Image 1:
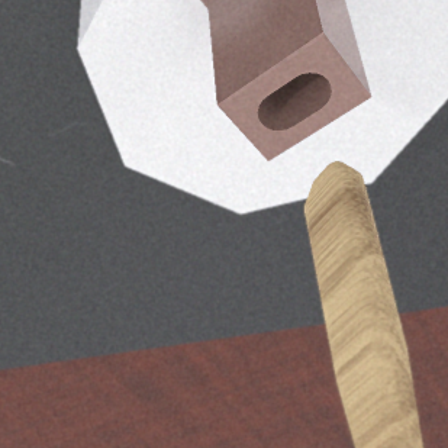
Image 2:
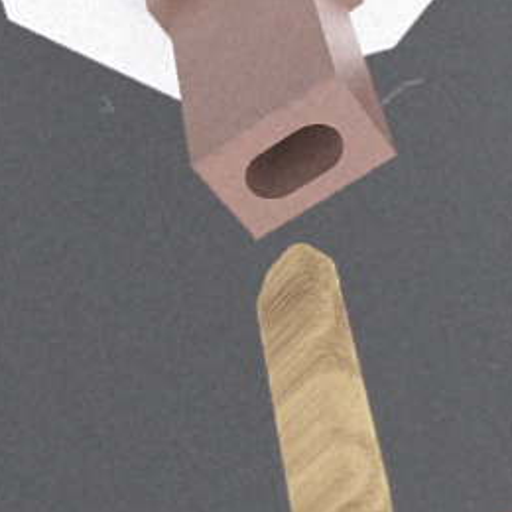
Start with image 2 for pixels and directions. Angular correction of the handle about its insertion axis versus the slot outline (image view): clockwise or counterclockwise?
clockwise
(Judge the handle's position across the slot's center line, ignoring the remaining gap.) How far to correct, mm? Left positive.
-2.9 mm
